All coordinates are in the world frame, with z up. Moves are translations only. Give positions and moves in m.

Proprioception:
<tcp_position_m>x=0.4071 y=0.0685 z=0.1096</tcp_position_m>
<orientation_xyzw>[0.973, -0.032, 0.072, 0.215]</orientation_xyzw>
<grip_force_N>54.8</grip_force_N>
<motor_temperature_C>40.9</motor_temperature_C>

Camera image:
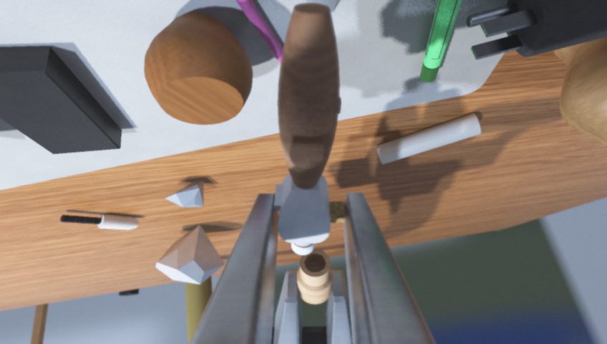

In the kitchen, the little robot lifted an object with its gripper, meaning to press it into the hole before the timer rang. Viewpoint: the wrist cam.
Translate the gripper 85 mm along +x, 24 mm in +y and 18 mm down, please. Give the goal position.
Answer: x=0.4921 y=0.0925 z=0.0916
